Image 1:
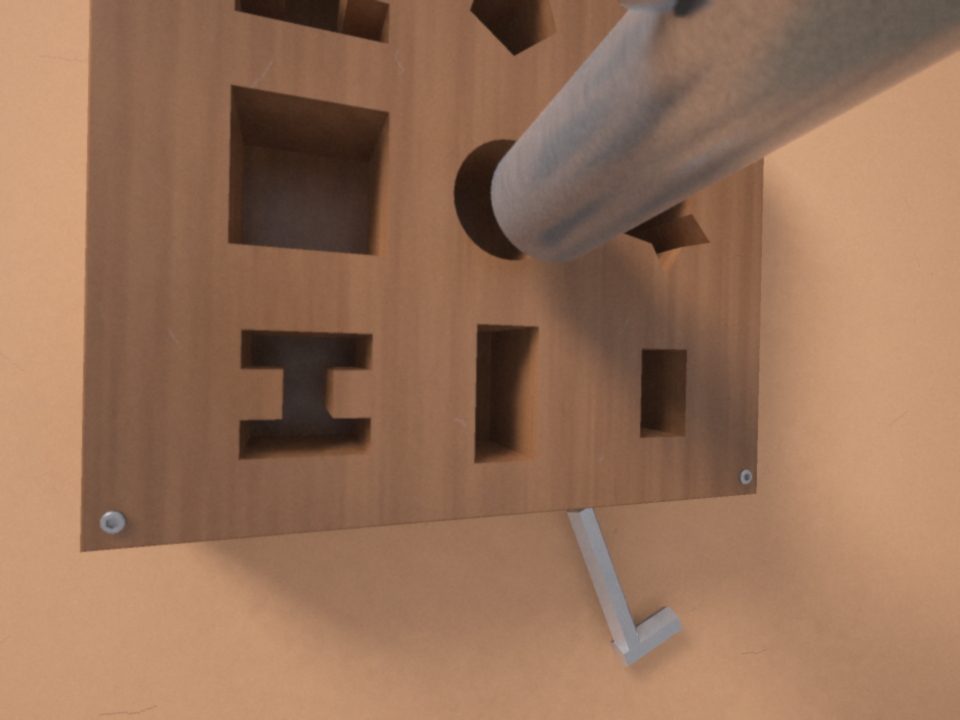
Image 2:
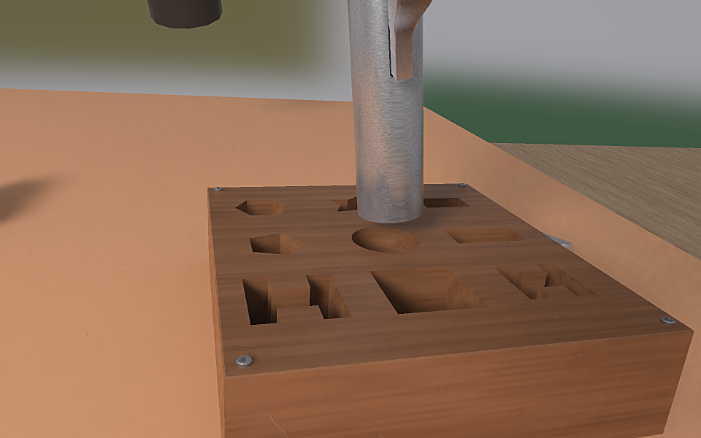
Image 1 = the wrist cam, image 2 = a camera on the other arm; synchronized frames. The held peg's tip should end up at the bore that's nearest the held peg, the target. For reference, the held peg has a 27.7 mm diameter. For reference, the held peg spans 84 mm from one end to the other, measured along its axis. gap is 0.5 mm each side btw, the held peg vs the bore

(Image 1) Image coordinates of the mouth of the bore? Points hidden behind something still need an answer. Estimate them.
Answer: (511, 200)

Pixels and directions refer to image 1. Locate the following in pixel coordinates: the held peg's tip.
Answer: (549, 202)

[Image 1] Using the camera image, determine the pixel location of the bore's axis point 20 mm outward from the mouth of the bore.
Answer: (549, 173)

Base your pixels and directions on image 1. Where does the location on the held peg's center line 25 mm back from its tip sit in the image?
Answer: (614, 149)

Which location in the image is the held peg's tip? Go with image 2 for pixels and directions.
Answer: (390, 211)

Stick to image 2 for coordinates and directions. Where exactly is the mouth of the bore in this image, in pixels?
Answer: (385, 239)

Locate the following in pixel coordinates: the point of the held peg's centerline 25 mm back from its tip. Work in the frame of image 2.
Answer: (388, 153)

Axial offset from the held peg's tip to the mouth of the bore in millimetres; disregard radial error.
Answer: 10.7 mm

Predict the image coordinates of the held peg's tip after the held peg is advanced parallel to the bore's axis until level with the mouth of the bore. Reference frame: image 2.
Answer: (388, 234)

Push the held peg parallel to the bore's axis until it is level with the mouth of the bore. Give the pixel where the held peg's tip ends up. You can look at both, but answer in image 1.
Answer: (528, 214)

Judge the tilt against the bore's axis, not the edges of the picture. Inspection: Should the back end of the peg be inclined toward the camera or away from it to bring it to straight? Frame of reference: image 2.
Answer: The back end should be inclined 1.7° away from the camera.

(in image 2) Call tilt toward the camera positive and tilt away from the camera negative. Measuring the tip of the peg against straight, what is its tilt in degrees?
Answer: -1.7°

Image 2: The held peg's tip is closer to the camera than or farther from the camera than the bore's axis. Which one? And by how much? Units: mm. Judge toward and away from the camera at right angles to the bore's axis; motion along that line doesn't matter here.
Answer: 5.4 mm farther

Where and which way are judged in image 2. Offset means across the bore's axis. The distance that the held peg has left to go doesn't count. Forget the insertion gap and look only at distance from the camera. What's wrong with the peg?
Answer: Too far from the camera.

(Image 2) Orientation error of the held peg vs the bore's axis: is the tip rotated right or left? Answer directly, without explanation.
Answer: right

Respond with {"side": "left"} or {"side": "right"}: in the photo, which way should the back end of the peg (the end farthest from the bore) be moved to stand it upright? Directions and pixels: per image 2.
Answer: {"side": "right"}

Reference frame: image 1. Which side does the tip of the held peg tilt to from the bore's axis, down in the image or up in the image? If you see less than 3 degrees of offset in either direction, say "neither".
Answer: down

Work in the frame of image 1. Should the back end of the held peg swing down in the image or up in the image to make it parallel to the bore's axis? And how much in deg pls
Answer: 6.3 degrees down
